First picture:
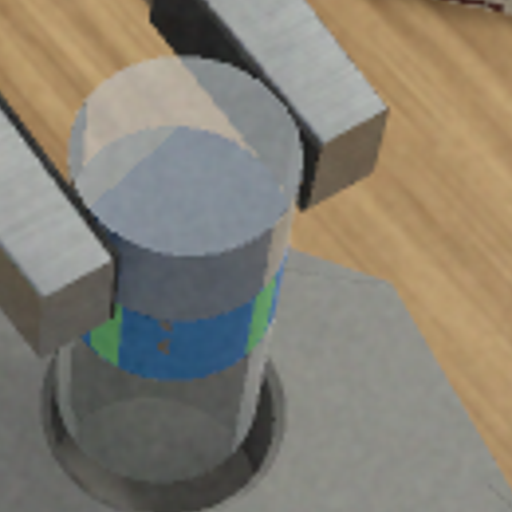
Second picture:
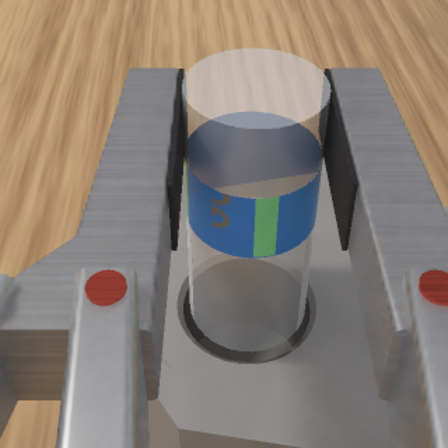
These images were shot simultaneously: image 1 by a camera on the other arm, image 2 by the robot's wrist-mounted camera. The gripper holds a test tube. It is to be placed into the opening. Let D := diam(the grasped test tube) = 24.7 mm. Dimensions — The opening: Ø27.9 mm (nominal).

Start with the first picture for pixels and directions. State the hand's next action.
It's lined up and straight, so slide it straight in.
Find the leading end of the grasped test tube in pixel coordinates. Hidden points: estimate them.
(156, 393)
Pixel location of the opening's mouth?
(163, 407)
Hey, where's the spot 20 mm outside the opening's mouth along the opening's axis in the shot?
(173, 331)
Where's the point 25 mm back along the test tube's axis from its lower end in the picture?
(168, 296)
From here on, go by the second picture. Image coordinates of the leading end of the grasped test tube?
(247, 304)
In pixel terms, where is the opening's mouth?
(246, 302)
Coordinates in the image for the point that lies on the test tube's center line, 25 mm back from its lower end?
(250, 221)
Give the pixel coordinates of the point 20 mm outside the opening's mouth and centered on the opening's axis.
(248, 238)
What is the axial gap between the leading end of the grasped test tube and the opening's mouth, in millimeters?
1.2
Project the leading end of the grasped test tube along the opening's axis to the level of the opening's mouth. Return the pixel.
(247, 308)
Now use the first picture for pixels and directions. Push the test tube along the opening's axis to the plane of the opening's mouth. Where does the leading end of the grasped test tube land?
(155, 398)
